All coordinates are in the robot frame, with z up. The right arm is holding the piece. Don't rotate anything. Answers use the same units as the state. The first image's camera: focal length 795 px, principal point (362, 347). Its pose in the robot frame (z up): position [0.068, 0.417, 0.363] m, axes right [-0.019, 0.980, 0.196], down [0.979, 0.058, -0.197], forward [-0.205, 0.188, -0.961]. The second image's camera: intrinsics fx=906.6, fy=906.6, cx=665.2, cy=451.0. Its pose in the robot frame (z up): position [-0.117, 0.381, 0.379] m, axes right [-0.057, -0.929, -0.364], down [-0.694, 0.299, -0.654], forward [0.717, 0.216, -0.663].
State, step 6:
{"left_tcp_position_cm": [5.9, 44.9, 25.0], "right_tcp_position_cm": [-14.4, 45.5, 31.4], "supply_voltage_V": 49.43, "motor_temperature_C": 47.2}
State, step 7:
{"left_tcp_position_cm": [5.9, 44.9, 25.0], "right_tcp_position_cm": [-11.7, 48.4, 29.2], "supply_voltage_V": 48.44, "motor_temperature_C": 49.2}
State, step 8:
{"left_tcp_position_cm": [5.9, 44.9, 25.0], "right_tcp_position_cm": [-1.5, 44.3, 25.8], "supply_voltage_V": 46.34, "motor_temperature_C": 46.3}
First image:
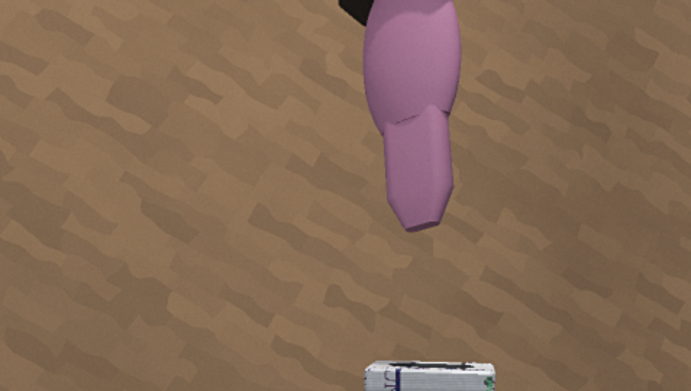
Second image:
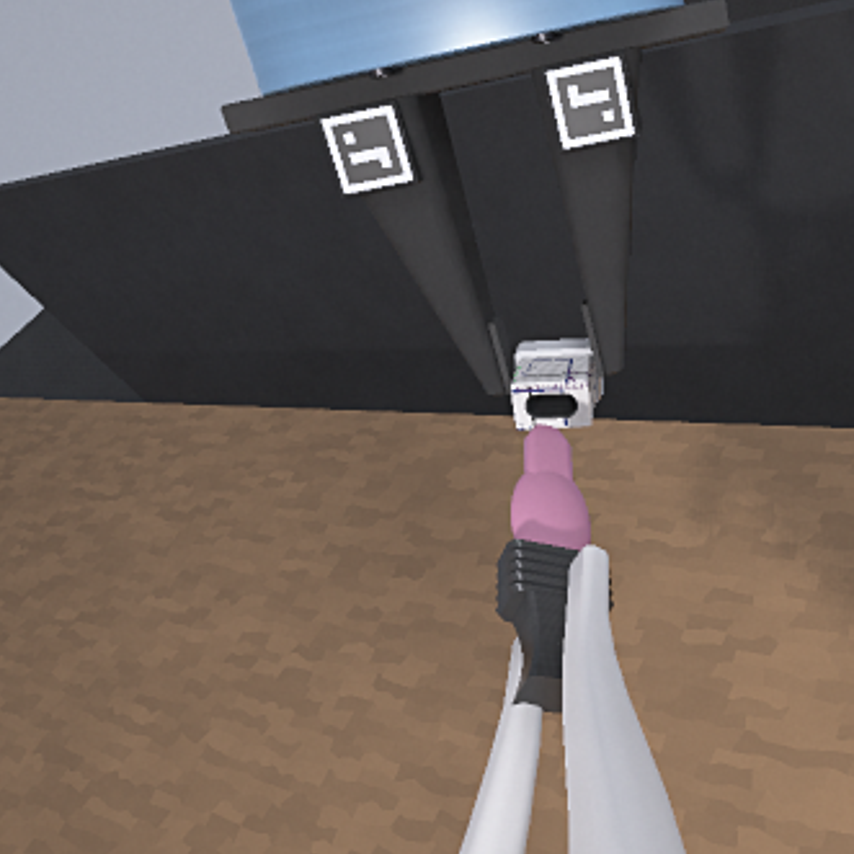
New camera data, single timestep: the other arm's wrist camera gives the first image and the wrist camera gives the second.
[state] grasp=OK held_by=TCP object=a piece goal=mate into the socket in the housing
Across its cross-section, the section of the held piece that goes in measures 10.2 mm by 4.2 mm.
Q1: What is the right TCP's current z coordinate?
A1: 25.8
